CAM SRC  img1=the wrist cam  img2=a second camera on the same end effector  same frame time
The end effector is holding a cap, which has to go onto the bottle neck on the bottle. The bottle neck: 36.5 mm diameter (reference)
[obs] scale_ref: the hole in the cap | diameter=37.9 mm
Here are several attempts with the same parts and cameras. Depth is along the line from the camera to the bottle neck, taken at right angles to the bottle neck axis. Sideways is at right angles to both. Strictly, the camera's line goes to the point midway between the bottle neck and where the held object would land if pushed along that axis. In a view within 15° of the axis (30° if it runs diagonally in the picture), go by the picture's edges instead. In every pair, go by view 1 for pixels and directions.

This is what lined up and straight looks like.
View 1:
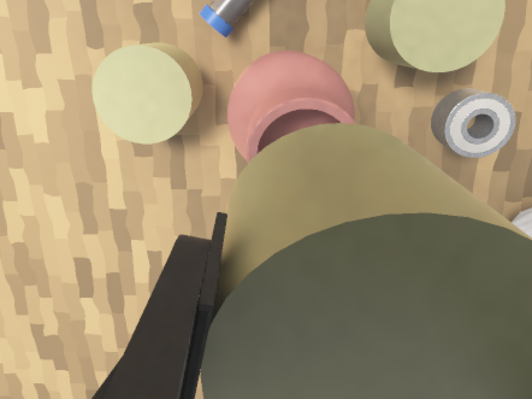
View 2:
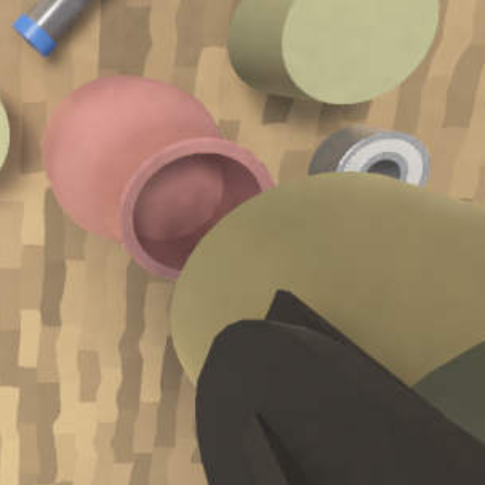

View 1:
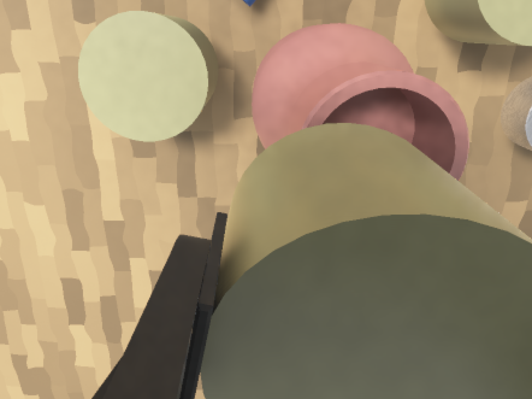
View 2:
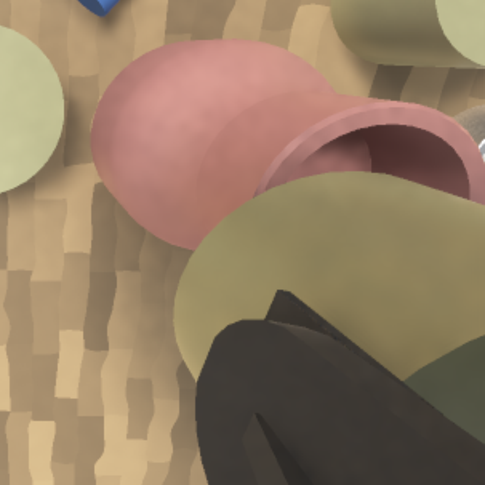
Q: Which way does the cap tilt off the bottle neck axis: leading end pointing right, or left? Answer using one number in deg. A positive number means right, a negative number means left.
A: 2
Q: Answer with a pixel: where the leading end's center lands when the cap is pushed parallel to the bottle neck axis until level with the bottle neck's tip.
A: (327, 204)
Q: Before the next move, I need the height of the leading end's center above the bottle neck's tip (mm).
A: 7.5 mm

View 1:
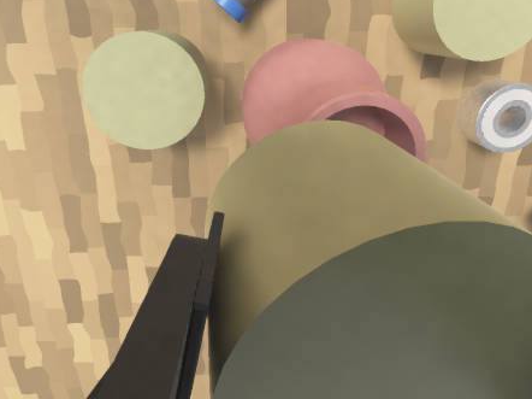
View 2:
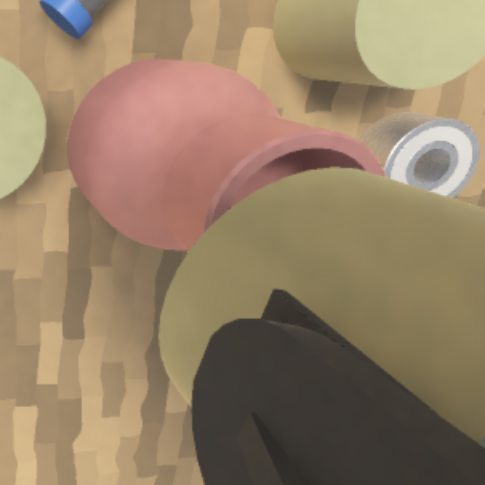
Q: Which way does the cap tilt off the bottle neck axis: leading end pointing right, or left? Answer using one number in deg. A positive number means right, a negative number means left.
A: -4
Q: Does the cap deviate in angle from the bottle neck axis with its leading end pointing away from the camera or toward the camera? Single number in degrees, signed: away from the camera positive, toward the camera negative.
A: -5
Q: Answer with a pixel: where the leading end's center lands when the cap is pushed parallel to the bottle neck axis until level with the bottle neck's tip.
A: (293, 175)
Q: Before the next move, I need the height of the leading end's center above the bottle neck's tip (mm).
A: 19.4 mm

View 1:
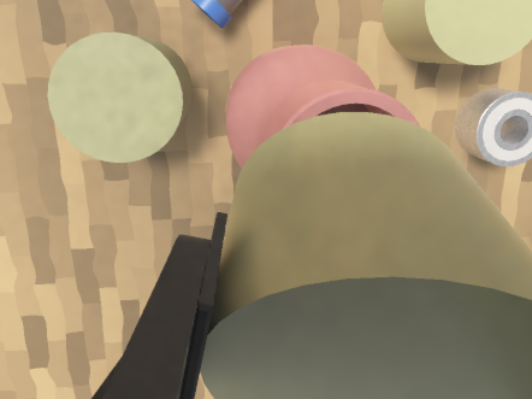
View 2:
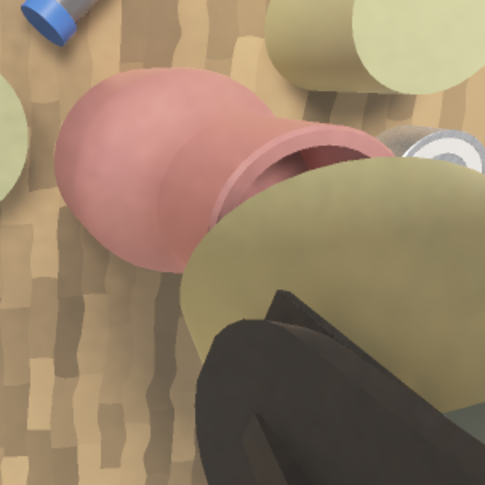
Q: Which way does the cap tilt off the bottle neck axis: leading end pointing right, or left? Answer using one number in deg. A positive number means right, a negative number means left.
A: 19
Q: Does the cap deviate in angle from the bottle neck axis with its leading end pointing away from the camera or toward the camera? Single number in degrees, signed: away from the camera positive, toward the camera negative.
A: -6
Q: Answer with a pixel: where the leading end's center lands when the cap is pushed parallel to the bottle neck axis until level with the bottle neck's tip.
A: (326, 185)
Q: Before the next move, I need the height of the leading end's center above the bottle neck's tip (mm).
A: 10.2 mm

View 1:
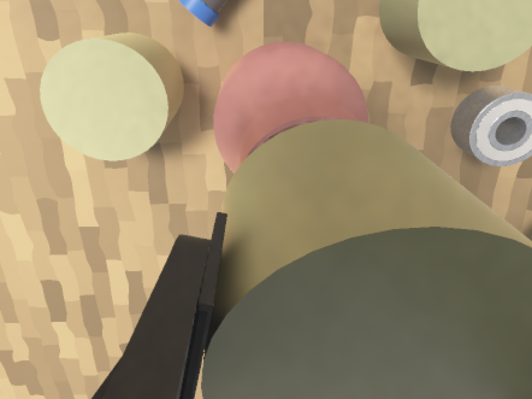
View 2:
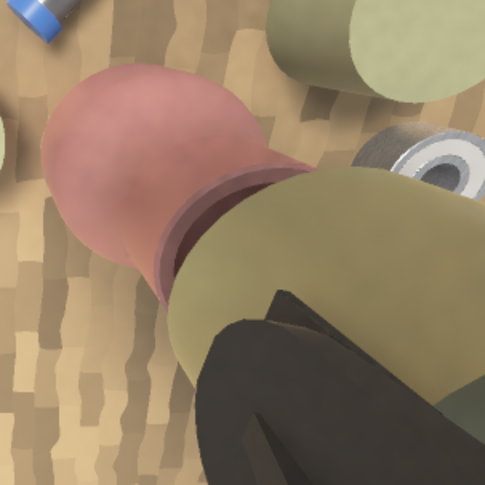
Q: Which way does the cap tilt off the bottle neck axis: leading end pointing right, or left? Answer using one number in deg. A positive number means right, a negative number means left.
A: 0
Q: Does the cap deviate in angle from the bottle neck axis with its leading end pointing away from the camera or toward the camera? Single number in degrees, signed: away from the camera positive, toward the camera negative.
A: 0
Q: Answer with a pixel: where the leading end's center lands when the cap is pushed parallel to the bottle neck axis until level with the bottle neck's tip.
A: (315, 188)
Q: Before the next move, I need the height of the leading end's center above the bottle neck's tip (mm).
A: 11.3 mm
